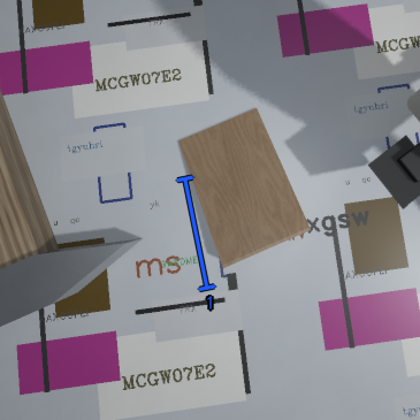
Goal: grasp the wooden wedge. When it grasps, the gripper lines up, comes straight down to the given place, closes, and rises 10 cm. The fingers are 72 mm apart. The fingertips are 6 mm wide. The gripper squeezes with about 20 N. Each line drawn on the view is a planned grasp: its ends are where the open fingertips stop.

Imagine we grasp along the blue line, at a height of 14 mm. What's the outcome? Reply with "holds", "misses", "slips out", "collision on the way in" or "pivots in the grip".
misses
